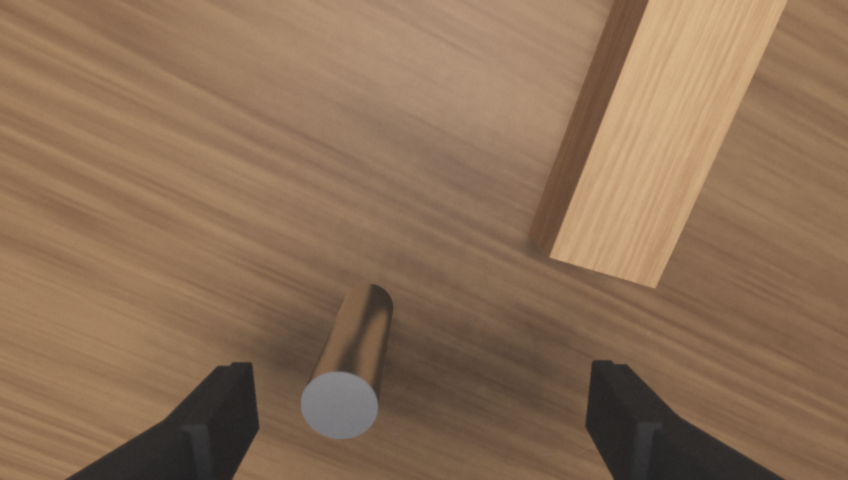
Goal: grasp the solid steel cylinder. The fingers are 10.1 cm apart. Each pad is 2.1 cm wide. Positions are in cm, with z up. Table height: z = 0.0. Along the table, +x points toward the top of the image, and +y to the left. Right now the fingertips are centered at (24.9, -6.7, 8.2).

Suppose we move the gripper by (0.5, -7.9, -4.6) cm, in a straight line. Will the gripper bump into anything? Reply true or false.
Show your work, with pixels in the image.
Path of the gripper's tip: (422, 395) to (616, 315)
Height above the table: 8.2 cm to 3.5 cm
After 1.5 cm, a finger hits the solid steel cylinder at (305, 399).
Answer: true

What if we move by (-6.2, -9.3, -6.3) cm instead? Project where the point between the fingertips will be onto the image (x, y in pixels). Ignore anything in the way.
(617, 430)

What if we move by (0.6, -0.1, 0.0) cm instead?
(425, 379)

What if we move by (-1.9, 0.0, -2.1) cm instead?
(422, 408)
